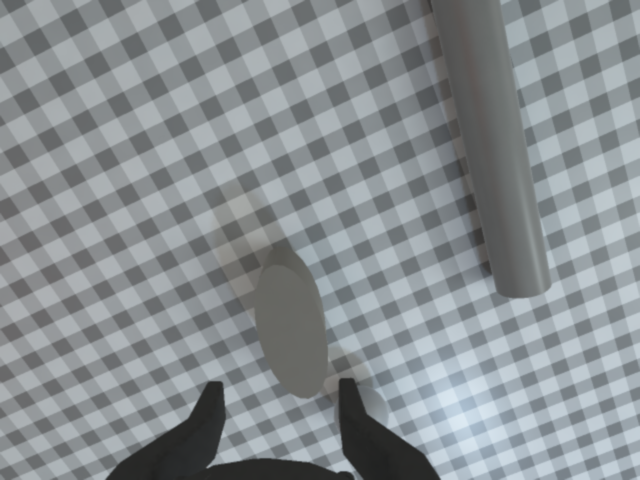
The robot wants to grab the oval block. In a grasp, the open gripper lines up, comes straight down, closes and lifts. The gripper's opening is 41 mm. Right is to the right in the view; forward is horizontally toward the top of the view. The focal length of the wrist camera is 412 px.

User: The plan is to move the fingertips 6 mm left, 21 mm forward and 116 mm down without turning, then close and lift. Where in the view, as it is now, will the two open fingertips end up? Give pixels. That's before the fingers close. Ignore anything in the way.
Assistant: [249, 250] and [315, 249]

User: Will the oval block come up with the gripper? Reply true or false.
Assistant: false

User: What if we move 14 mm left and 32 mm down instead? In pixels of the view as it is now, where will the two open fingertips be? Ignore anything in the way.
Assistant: [205, 354] and [299, 352]

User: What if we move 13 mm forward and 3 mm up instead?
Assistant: [221, 374] and [339, 371]
